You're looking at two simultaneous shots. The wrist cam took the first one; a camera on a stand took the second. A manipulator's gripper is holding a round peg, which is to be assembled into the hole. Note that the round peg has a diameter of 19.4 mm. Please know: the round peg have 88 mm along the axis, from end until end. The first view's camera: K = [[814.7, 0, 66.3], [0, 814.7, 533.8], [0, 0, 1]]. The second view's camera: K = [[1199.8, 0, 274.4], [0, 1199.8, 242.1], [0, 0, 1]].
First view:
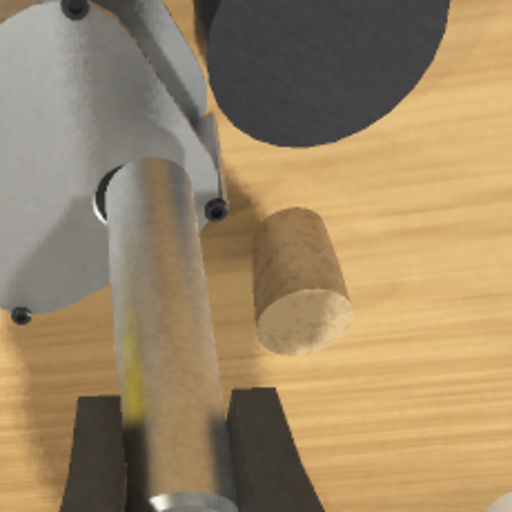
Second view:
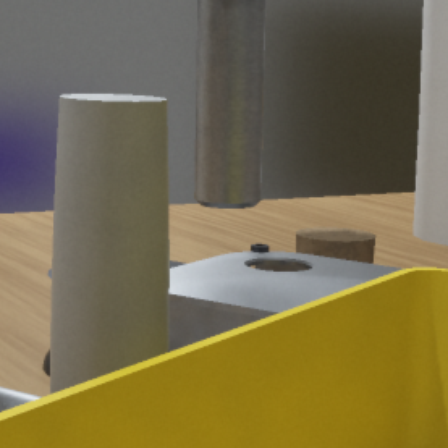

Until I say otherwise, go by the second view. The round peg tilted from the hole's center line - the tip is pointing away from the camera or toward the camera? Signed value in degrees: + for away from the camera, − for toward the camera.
-1
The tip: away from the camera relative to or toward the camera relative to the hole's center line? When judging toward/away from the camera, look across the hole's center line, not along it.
Toward
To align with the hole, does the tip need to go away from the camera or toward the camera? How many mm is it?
5.1 mm away
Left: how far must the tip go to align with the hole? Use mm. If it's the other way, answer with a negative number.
-15.9
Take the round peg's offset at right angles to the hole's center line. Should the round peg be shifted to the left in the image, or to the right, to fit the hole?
It should be shifted to the right.
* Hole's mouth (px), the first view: x=134, y=199
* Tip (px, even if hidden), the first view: x=148, y=190
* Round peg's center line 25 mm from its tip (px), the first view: x=156, y=269
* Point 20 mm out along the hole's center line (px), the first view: x=136, y=255
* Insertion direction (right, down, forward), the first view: [0.01, -0.87, 0.49]
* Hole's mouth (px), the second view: x=279, y=264
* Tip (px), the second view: x=227, y=205
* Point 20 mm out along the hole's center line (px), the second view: x=282, y=198
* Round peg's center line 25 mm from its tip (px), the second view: x=229, y=118
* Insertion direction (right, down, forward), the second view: [-0.04, 0.98, 0.18]
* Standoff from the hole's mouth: 18.0 mm
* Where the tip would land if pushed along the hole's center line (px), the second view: x=225, y=265
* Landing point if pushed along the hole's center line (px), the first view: x=145, y=139
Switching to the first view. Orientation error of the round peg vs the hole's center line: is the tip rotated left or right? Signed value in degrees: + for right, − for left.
-2
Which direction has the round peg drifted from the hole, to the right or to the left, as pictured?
It has drifted to the right.
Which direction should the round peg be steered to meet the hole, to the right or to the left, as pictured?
It should be steered to the left.
